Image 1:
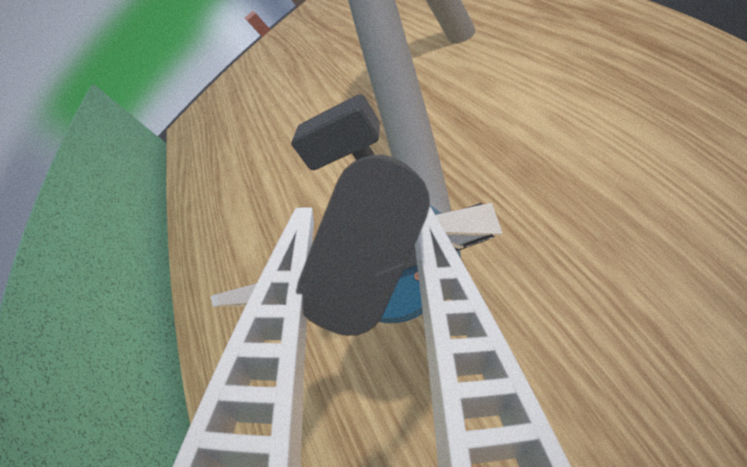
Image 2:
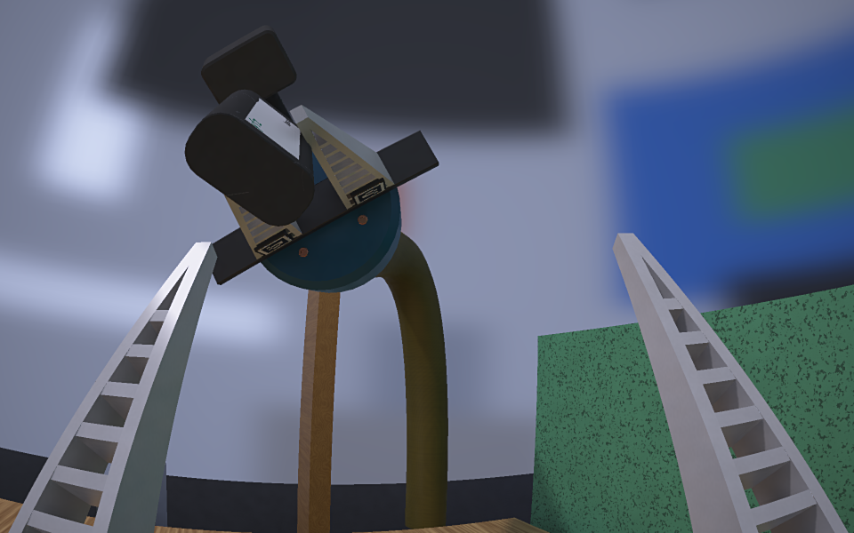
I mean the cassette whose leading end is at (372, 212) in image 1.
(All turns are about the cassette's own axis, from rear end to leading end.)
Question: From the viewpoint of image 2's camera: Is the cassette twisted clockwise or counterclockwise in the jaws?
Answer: Counterclockwise
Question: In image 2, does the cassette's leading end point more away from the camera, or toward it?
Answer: Toward
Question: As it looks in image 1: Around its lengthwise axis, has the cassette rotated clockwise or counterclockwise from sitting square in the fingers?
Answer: Clockwise
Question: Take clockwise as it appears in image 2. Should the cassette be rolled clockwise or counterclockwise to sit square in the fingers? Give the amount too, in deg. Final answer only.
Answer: 24° clockwise
